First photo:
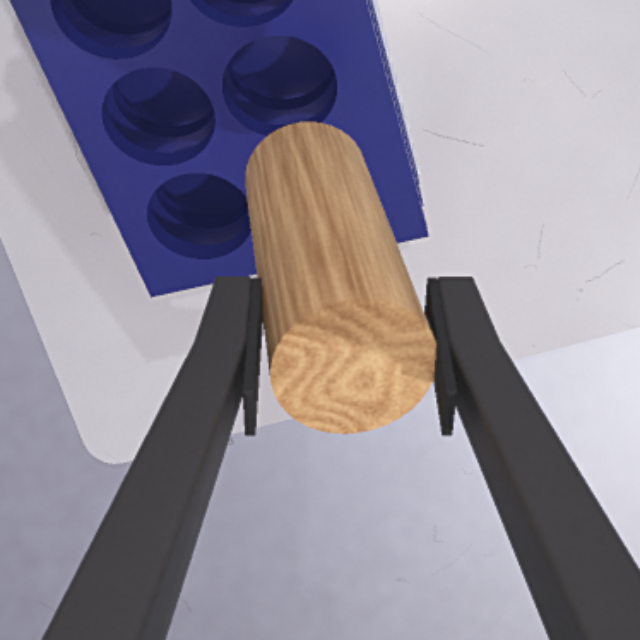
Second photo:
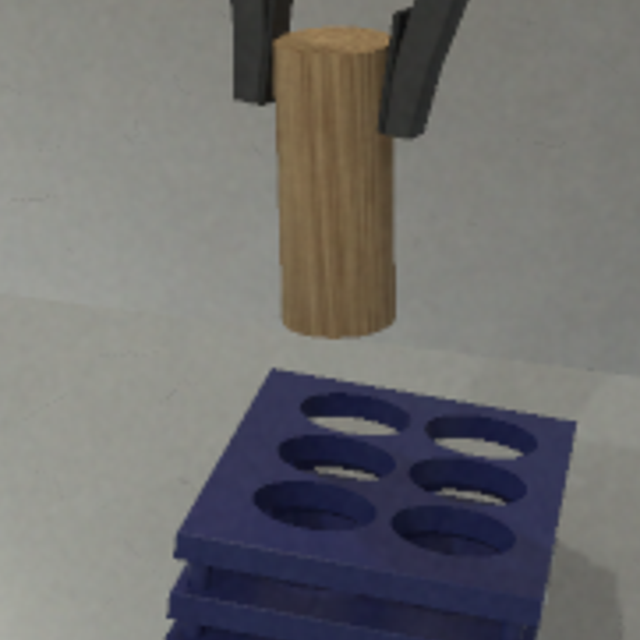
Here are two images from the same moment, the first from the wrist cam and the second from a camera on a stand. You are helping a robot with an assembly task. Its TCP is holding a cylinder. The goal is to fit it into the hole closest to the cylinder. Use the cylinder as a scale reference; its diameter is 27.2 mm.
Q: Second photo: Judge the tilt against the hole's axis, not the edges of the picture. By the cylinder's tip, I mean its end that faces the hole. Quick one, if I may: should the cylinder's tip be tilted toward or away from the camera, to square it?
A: Toward
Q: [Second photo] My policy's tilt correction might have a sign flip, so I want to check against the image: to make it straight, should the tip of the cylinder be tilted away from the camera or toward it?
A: The tip should be tilted toward the camera.
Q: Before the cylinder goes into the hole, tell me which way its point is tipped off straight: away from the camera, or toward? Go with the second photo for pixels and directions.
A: Away
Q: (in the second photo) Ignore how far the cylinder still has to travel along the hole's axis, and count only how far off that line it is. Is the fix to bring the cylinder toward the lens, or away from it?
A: Toward the lens, 7.7 mm.
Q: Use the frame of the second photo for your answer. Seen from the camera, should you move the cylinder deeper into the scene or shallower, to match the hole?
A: Shallower
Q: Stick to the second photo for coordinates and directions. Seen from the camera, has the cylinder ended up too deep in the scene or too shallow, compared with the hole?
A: Too deep
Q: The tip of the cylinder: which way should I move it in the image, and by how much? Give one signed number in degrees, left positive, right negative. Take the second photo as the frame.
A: 9°
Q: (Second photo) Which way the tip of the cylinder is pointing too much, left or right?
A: It points too much to the right.
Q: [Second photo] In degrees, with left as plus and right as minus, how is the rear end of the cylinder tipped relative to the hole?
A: +9°
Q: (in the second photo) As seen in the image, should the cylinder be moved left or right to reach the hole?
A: Right
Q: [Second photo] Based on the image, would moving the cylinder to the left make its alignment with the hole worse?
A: Yes
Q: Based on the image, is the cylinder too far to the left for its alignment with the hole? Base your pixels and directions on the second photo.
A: Yes
